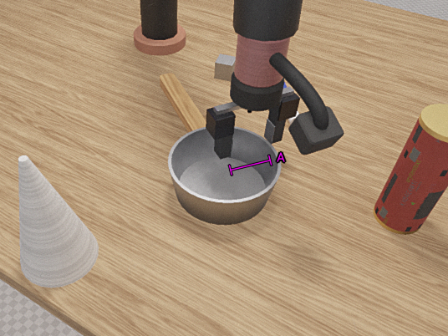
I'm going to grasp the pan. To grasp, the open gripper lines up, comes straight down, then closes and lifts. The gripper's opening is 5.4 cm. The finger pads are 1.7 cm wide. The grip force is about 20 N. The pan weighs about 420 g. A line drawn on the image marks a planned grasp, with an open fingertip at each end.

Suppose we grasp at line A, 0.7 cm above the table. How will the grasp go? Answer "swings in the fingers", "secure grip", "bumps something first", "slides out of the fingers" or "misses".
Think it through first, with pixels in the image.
Open fingertips: (230, 170) and (270, 160)
Way in: clear.
The fingers overlap it by 3.9 cm from their tips.
Width at the pads: 1.6 cm
Once gripped, the pads press on it about 20° from head-on.
Weight: about 420 g
Center of mass: (218, 172), 5.5 cm horizontally from the middle of where it's gripped
That's more twist than the pads can resist.
Answer: swings in the fingers
